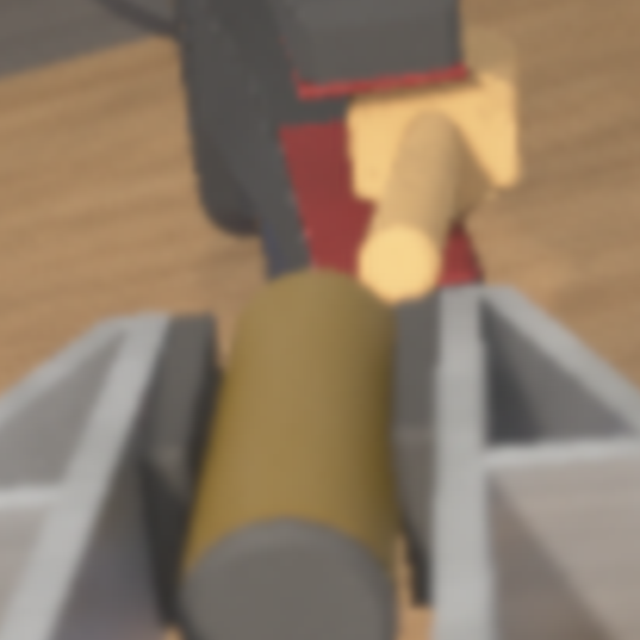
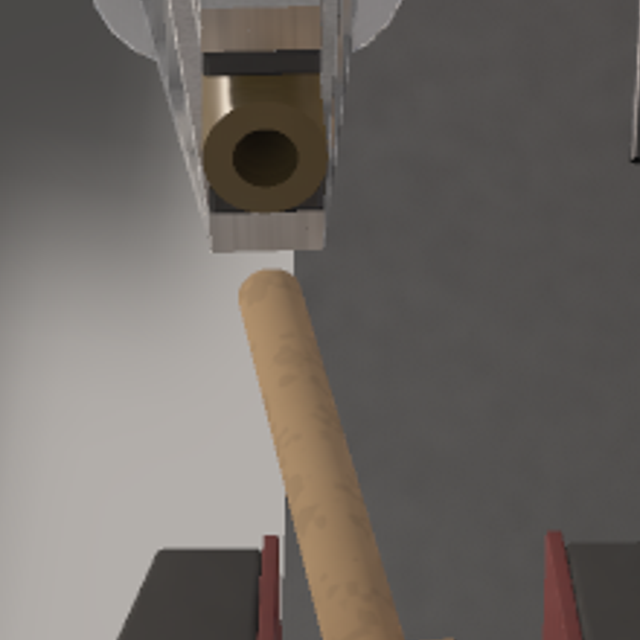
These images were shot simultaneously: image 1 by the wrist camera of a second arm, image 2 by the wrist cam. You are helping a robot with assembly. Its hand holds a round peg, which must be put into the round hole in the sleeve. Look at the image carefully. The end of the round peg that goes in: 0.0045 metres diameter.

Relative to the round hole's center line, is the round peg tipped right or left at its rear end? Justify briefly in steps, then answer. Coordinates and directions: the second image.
Tip at (268, 291)
30 mm back along its center line: (343, 566)
If it were straight, that would be at (282, 558)
The difference has a component of 61.2 px right
At about 16.96 px/mm, that's 61.2 / 16.96 = 3.6 mm
Its rear end leans asin(3.6 / 30) = 7° that way, so its tip points left
So: right
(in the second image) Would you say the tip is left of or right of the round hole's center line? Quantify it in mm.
left, 0.3 mm
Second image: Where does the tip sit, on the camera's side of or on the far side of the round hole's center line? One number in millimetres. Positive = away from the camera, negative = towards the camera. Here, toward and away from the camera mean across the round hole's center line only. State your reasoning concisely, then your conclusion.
The second image: tip at (268, 291), round hole at (265, 158)
The first image: tip at (398, 268), round hole at (318, 353)
Let g be the gap along the axis, d the offset away from the second image's camera, and s the offset to the right in the second image
s ≈ -0.3 mm
In the second image it looks 9.4 mm out along the axis: 0.47 g + 0.88 d = 9.4
In the first image it looks 4.0 mm across the axis (right is positive): 0.98 d + 0.19 s = 4.0
Solving: g = 12.2 mm, d = 4.1 mm
So: 4.1
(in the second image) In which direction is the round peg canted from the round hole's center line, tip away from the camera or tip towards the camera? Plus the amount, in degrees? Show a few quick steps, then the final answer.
Tip at (268, 291)
30 mm back along its center line: (343, 566)
If it were straight, that would be at (282, 558)
The difference has a component of 14.4 px away from the camera
At about 13.28 px/mm, that's 14.4 / 13.28 = 1.1 mm
Its rear end leans asin(1.1 / 30) = 2° that way, so its tip points towards the camera
So: towards, 2°
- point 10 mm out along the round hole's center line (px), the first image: (325, 290)
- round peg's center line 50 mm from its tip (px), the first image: (437, 125)
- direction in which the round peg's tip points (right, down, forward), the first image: [-0.05, 0.20, -0.98]
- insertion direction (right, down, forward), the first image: [-0.01, 0.31, -0.95]
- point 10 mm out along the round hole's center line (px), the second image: (269, 225)
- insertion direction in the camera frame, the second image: [-0.07, -0.54, 0.84]
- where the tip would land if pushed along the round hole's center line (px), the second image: (264, 206)
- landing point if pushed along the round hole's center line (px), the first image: (395, 343)
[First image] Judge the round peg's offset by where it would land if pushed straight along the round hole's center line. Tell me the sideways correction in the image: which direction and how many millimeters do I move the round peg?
Left, 4.0 mm
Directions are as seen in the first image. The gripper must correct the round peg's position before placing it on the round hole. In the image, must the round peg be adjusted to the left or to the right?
To the left
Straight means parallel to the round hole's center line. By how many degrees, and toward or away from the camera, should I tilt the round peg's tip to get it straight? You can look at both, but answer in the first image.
7 degrees, away from the camera.
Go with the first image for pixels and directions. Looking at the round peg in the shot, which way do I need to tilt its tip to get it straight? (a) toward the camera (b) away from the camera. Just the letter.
b
